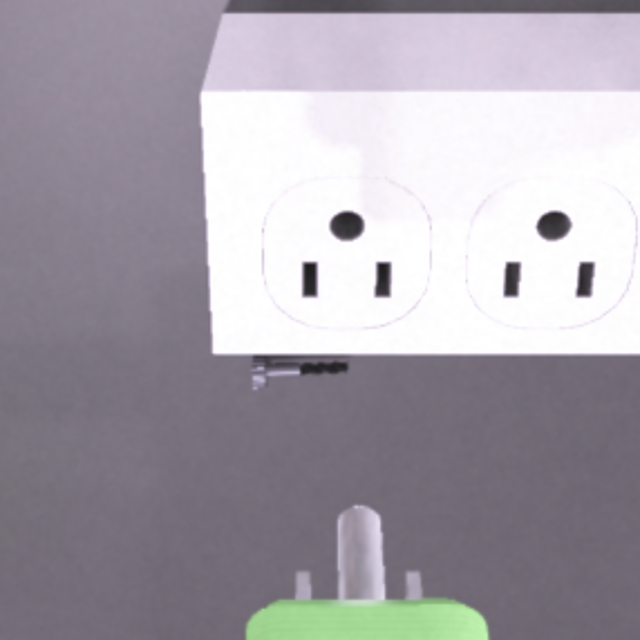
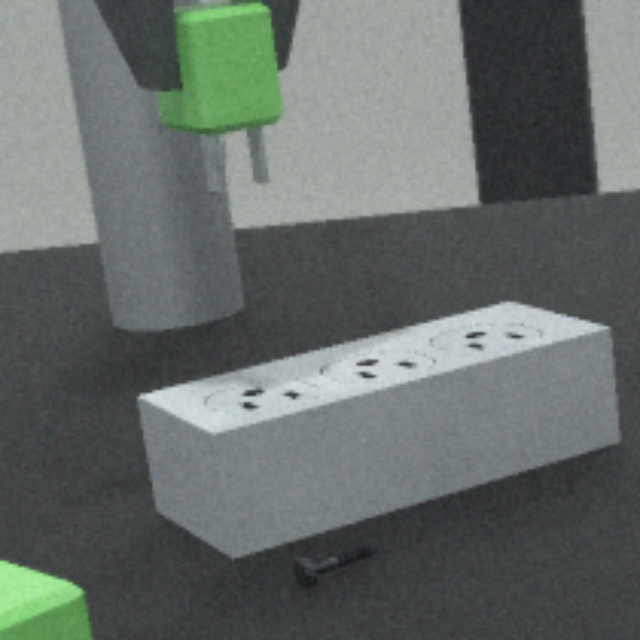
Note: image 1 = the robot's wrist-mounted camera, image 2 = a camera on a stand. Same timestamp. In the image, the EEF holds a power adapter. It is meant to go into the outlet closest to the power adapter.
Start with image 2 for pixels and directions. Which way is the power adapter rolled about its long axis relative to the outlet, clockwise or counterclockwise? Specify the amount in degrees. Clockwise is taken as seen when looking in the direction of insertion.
0°
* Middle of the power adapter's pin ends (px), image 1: (358, 556)
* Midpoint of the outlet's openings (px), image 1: (346, 255)
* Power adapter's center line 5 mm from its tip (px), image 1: (359, 598)
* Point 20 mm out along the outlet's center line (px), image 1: (349, 337)
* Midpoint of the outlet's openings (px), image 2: (262, 396)
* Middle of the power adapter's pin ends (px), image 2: (231, 186)
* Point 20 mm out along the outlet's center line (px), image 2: (251, 323)
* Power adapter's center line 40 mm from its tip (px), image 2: (207, 26)
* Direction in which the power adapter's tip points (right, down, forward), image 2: [0.12, 0.94, 0.32]
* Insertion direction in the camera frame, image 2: [0.12, 0.94, 0.32]
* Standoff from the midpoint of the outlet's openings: 56 mm
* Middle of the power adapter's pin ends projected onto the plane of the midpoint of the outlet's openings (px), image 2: (262, 396)
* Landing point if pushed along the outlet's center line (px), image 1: (346, 255)
